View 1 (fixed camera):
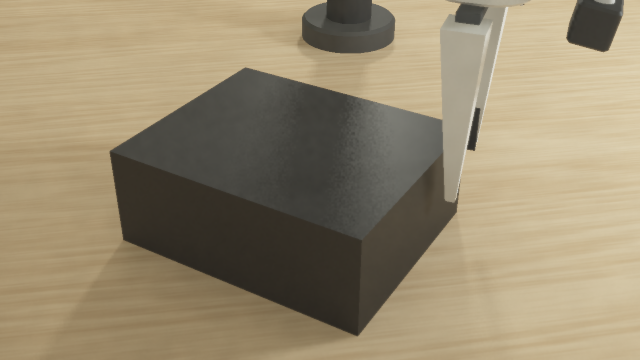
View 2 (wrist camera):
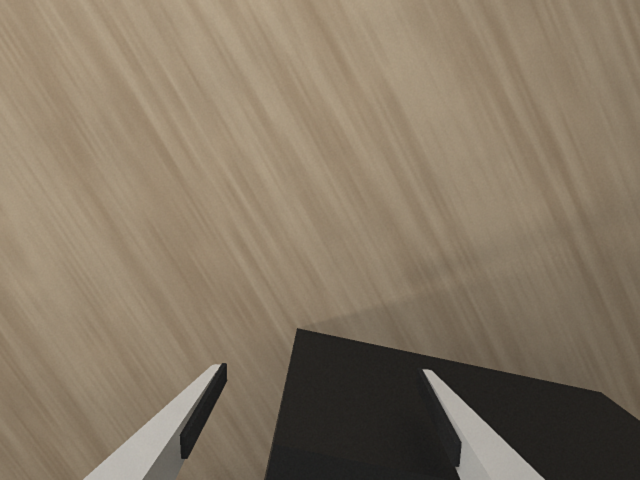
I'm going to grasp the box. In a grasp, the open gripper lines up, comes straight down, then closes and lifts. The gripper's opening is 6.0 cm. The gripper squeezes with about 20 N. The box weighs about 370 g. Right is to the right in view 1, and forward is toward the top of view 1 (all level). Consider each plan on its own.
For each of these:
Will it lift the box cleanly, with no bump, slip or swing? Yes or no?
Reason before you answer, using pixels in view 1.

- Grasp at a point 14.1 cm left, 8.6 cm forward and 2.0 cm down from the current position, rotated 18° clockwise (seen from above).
Open fingertips: (218, 148) and (273, 117)
Their height above the table: 1.7 cm
Way in: a finger hits the box at (212, 88).
Answer: No

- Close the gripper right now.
Open fingertips: (451, 198) and (470, 150)
Their height above the table: 3.7 cm
Way in: clear.
The fingers overlap it by 2.7 cm from their tips.
They only catch its edge, so the first finger pushes it aside.
Answer: No
